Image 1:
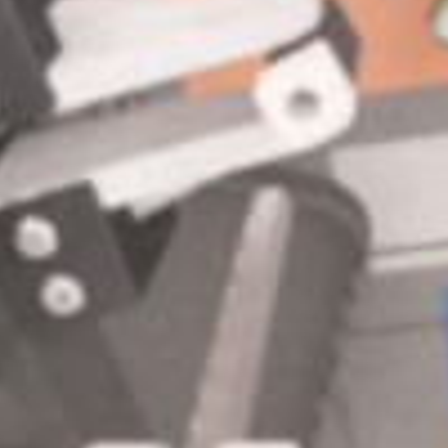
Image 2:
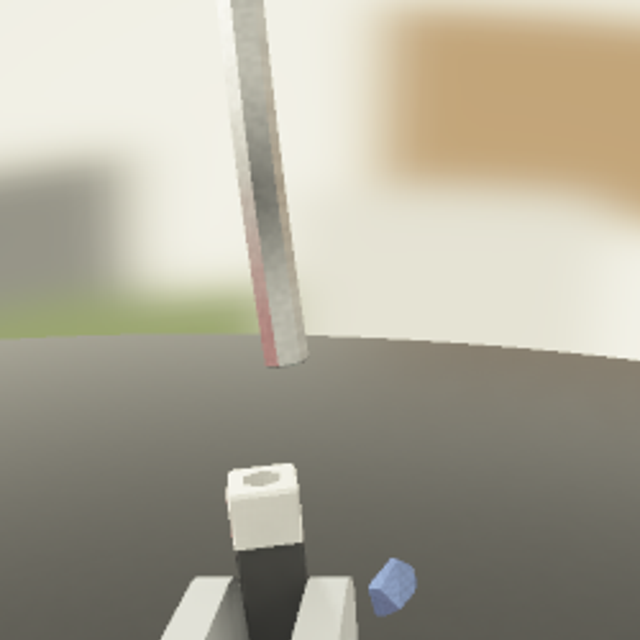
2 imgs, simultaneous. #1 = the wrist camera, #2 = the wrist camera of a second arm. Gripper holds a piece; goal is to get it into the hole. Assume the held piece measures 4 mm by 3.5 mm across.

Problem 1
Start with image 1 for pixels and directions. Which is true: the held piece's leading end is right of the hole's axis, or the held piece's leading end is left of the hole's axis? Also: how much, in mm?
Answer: Left, 0.8 mm
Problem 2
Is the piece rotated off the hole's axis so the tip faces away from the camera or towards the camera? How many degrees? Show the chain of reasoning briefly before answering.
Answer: Tip at (272, 205)
30 mm back along its center line: (237, 346)
If it were straight, that would be at (236, 376)
The difference has a component of 28.8 px towards the camera
At about 10.98 px/mm, that's 28.8 / 10.98 = 2.6 mm
Its back end leans asin(2.6 / 30) = 5° that way, so its tip points away from the camera
Answer: Away, 5°
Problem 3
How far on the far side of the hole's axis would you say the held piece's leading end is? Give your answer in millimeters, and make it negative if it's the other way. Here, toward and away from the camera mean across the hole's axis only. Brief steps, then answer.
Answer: Image 1: tip at (272, 205), hole at (303, 105)
Image 2: tip at (287, 363), hole at (261, 478)
Let g be the gap along the axis, d the offset away from image 1's camera, and s the offset to the right in image 1
s ≈ -0.8 mm
In image 1 it looks 9.9 mm out along the axis: 0.38 g + 0.93 d + 0.01 s = 9.9
In image 2 it looks 10.2 mm out along the axis: 0.93 g - 0.25 d + 0.26 s = 10.2
Solving: g = 12.7 mm, d = 5.5 mm
Answer: 5.5
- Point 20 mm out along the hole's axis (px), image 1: (284, 189)
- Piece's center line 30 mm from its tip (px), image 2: (244, 41)
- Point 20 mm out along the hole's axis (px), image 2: (241, 282)
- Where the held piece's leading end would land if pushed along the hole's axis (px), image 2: (299, 489)
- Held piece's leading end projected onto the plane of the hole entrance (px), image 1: (284, 152)
